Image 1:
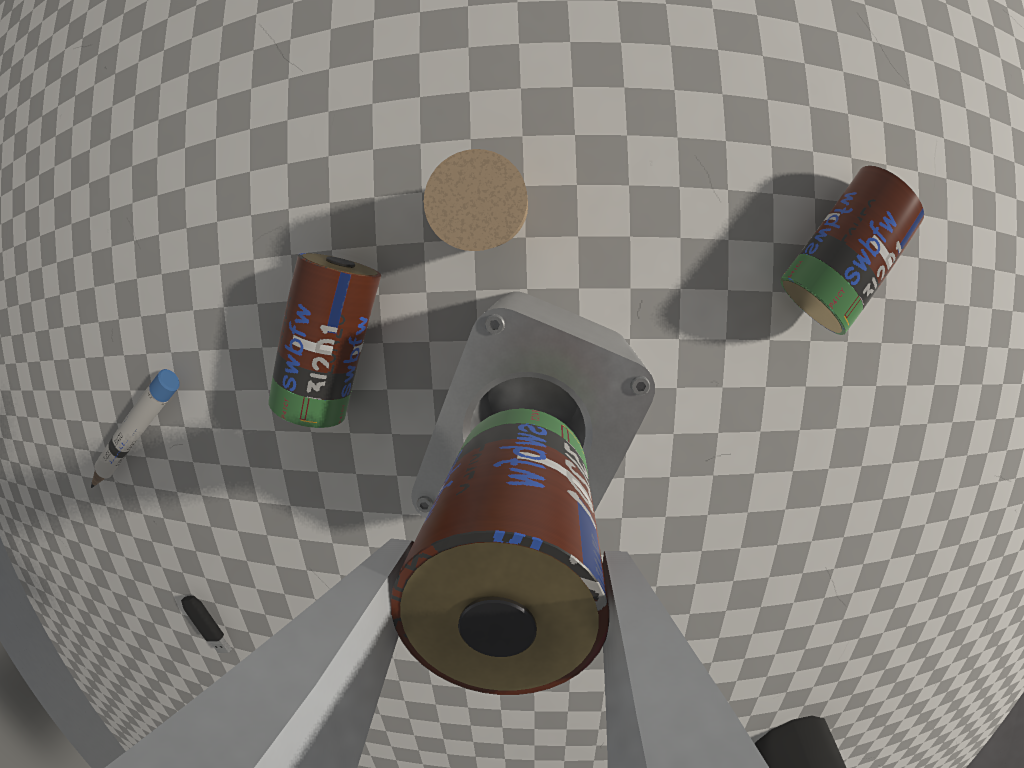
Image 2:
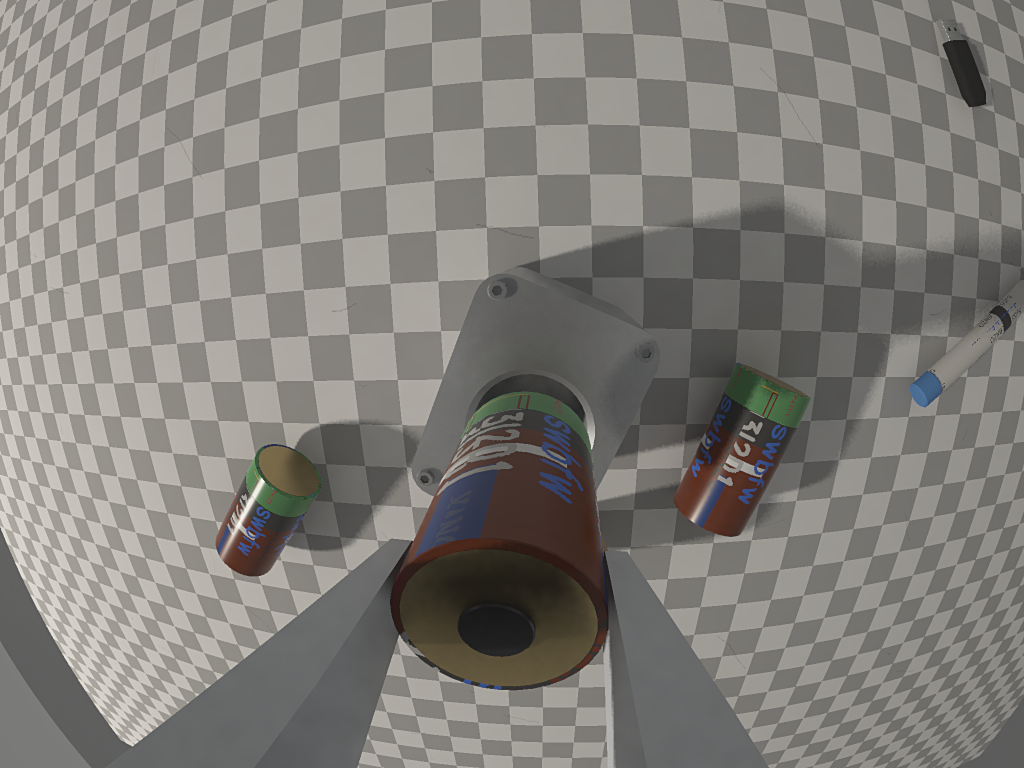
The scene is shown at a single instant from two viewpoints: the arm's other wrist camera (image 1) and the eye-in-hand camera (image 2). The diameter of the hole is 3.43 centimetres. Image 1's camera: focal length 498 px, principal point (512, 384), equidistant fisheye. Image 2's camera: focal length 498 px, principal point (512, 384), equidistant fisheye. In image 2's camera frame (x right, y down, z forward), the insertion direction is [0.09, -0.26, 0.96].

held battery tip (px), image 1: (522, 469)
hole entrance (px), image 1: (527, 435)
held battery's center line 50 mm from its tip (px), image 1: (504, 583)
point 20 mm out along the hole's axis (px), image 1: (522, 463)
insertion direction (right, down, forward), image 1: [0.09, -0.26, 0.96]
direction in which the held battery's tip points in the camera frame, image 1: [0.08, -0.22, 0.97]
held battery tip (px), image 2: (525, 452)
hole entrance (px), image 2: (529, 432)
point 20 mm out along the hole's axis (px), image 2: (525, 460)
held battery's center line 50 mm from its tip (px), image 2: (504, 580)
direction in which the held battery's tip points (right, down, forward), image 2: [0.09, -0.30, 0.95]
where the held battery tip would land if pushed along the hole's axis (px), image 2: (529, 426)
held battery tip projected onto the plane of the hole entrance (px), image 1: (526, 441)
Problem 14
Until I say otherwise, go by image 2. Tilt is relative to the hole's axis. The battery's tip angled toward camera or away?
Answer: toward
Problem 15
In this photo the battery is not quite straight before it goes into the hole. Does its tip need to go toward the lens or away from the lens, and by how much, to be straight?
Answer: Away from the lens, 2°
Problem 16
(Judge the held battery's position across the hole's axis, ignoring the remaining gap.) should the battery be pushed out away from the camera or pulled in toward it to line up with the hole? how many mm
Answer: pushed out away from the camera, 2.0 mm
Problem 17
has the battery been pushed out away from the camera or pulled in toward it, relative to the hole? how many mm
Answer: pulled in toward the camera, 2.0 mm
